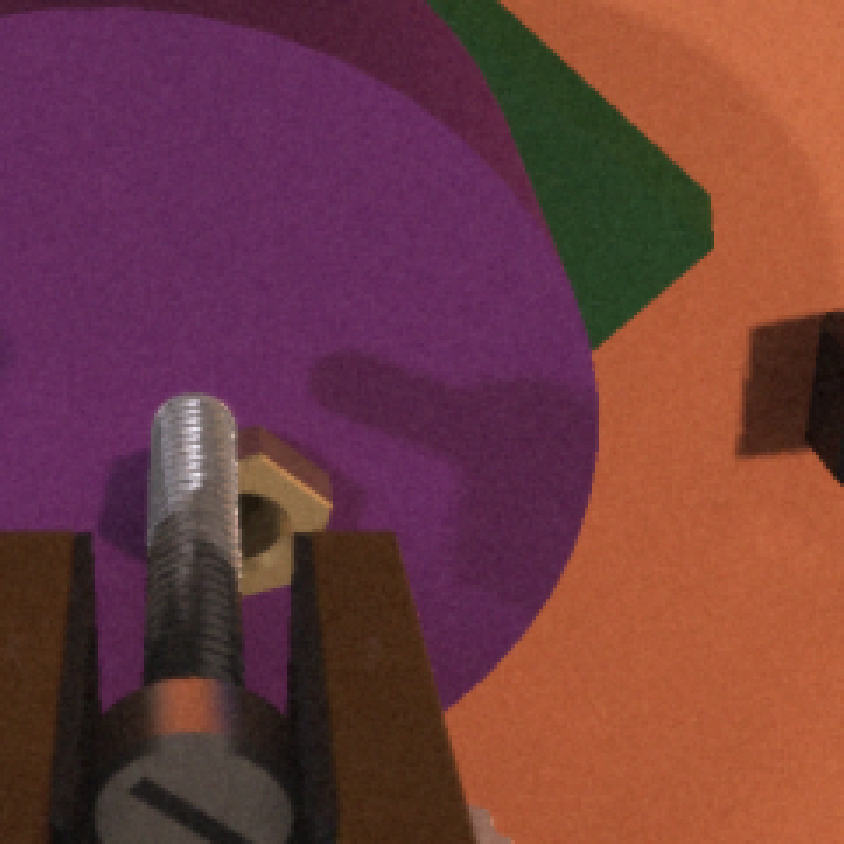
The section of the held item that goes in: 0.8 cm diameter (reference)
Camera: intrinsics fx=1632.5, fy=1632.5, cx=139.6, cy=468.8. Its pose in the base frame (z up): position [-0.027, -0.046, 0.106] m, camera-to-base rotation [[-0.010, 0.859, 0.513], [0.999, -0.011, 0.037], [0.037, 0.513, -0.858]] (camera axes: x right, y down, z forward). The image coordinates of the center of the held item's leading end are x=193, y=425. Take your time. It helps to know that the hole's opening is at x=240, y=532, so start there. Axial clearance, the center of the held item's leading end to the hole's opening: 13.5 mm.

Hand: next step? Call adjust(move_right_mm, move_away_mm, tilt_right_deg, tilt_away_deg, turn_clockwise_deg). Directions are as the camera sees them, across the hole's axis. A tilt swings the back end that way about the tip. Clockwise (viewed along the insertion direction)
adjust(4.5, 23.0, 0, 0, 0)
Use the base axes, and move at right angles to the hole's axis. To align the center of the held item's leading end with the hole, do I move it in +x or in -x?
+x
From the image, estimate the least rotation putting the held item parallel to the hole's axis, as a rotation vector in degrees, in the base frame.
[0, 0, 0]
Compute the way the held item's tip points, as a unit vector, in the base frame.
[-0.08, 0.06, -0.99]
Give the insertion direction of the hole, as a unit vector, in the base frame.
[-0.08, 0.06, -1.00]
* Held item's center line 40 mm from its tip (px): x=193, y=728
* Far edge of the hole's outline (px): x=241, y=564
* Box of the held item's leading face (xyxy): [152, 391, 234, 459]
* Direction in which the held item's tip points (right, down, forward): [0.03, -0.58, 0.82]
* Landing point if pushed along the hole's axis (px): x=193, y=350
